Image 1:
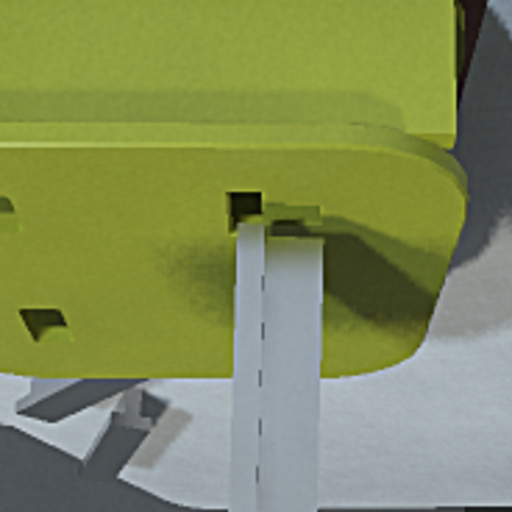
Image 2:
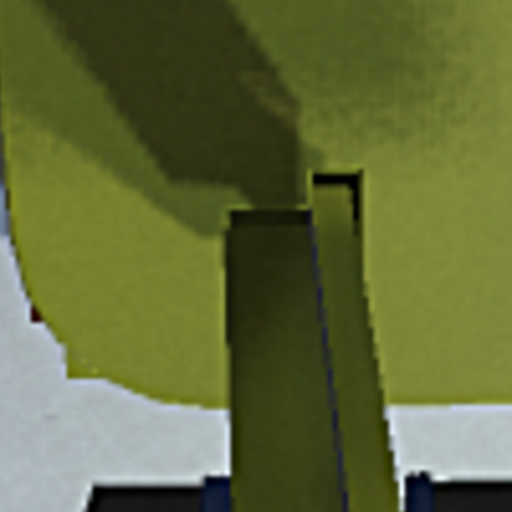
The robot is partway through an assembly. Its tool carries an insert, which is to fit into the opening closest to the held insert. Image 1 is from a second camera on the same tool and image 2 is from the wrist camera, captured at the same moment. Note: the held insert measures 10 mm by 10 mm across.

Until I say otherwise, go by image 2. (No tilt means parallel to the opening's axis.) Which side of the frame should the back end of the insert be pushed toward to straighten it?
Left
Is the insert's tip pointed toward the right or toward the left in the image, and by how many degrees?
Toward the left, 2°
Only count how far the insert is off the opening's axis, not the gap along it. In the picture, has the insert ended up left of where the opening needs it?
Yes
